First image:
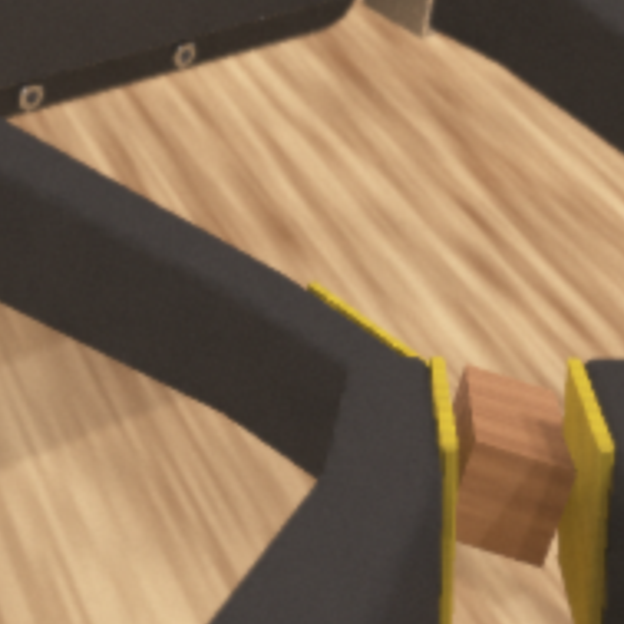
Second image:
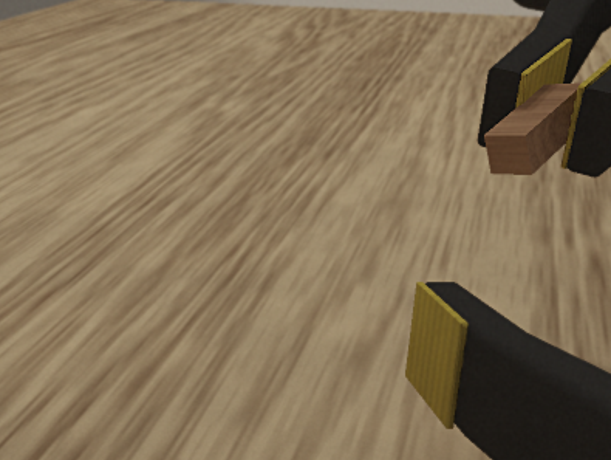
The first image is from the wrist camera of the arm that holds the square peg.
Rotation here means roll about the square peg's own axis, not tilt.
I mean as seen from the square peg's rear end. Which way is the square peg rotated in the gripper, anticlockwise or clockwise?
clockwise

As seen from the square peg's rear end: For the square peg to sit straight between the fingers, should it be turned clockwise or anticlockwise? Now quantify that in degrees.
16.9° anticlockwise
